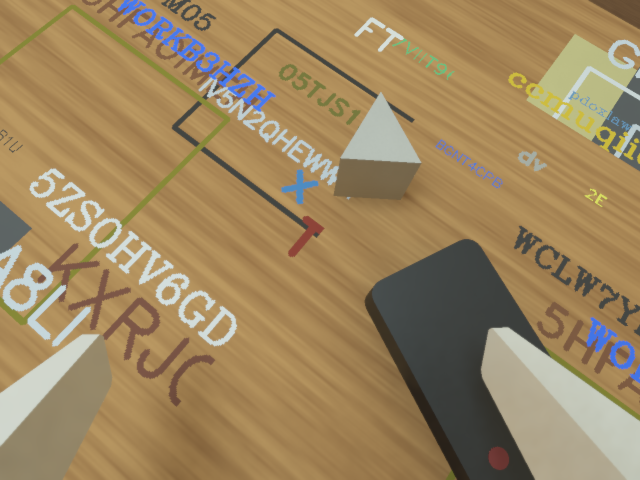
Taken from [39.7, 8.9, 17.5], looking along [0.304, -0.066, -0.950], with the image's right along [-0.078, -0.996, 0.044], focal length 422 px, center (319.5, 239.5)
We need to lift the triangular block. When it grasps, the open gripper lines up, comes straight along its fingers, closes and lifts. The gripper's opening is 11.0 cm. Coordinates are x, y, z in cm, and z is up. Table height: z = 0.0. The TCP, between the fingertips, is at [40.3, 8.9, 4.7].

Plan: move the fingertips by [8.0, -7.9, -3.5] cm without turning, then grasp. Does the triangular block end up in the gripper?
No.

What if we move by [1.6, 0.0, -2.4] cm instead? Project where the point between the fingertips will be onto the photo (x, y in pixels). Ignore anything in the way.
[297, 311]

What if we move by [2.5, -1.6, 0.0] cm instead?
[345, 266]

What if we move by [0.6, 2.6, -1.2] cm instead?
[216, 342]

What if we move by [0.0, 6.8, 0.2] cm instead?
[58, 372]

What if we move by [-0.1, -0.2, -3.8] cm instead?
[306, 360]

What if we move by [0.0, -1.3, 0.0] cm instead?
[343, 350]
